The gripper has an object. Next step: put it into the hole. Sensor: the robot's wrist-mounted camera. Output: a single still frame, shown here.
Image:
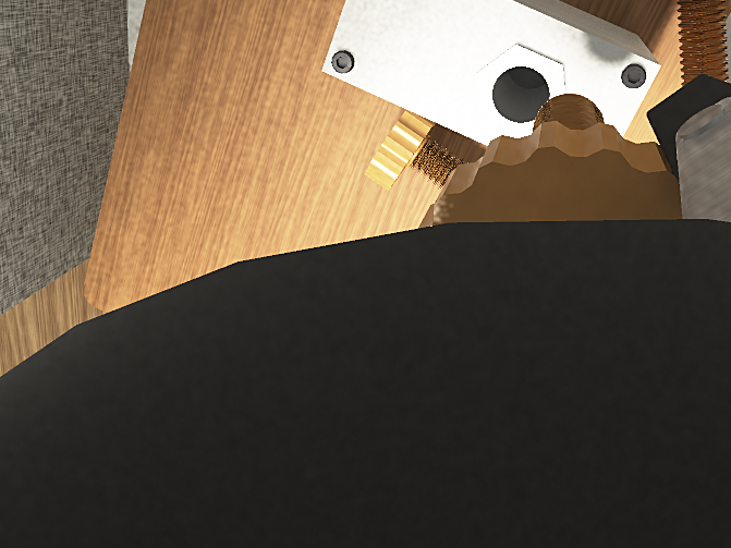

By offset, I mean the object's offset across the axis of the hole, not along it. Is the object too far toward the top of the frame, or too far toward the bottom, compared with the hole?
Too far toward the top

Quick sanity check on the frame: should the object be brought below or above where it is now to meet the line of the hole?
Below

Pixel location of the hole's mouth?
(520, 94)

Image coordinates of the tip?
(568, 126)

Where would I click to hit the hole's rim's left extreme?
(492, 93)

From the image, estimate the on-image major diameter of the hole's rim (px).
58 px

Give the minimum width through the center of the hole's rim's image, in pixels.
56 px

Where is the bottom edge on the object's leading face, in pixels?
(566, 156)

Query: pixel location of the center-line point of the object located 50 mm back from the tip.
(568, 201)

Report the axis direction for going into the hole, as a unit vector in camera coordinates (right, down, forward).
[0.19, -0.32, 0.93]

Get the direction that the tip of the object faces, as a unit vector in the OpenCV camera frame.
[0.19, -0.32, 0.93]

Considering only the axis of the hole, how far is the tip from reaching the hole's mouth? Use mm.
Hard to tell from nearly end-on: about 28 to 49 mm. A side view would help.

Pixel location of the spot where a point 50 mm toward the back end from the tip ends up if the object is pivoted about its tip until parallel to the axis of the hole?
(568, 201)

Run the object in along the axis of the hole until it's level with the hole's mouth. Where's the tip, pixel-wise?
(569, 91)

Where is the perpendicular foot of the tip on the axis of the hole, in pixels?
(509, 129)
